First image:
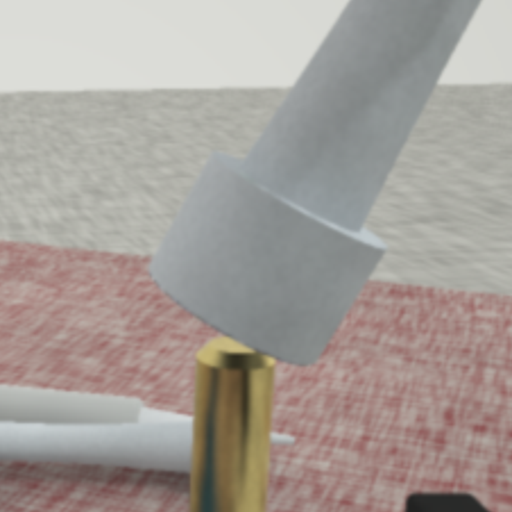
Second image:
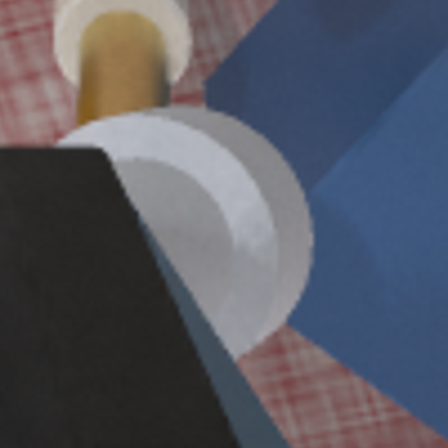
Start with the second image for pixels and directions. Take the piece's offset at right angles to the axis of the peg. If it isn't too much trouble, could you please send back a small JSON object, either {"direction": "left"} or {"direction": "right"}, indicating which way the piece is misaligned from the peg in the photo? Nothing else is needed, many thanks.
{"direction": "right"}
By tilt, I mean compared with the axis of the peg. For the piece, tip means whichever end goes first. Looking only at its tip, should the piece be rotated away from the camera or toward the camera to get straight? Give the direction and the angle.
Toward the camera, 23°
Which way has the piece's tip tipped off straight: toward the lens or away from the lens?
Away from the lens, by 23°.
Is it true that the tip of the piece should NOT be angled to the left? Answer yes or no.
no
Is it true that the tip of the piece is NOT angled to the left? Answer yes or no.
yes
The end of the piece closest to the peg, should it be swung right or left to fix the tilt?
It should be swung left.
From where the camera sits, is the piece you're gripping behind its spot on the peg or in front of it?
In front
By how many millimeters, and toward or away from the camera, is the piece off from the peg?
1.5 mm toward the camera.
